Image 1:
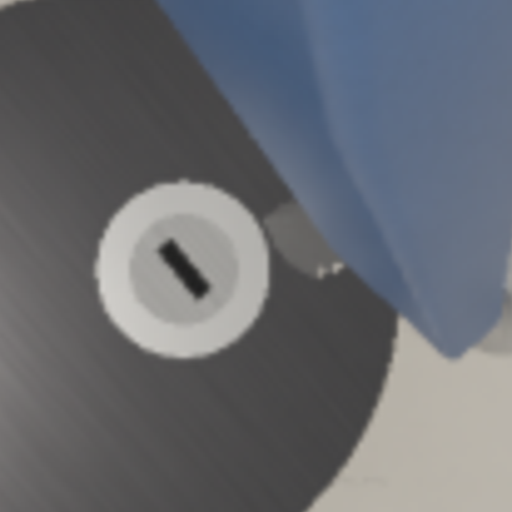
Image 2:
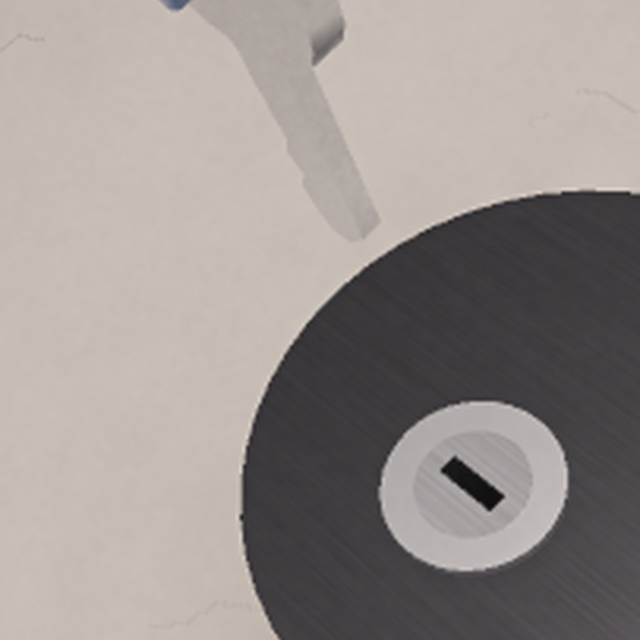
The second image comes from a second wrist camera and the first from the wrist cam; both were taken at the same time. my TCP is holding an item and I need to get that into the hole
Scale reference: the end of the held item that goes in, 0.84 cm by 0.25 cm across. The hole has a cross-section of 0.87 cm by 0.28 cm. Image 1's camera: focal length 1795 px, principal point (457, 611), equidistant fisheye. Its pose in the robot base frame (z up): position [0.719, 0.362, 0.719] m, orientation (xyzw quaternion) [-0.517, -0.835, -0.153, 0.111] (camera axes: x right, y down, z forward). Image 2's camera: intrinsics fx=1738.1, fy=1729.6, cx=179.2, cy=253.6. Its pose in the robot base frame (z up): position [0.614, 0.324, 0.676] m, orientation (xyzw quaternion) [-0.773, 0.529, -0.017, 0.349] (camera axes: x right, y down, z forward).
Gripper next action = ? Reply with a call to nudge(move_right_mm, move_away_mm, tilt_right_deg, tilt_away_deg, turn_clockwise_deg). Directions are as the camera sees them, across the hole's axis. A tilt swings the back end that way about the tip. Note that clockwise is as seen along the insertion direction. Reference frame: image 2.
nudge(0.0, 0.0, 0, 0, 0)
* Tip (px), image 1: (291, 246)
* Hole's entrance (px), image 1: (184, 269)
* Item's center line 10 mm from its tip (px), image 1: (318, 241)
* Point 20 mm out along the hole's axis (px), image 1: (217, 262)
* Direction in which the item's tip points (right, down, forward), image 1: [-0.34, -0.14, 0.93]
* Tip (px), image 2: (351, 227)
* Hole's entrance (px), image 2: (472, 483)
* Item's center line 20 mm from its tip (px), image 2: (289, 98)
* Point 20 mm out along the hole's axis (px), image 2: (433, 401)
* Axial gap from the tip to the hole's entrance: 54.1 mm
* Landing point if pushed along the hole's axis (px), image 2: (472, 483)
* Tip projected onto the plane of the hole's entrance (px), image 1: (184, 269)
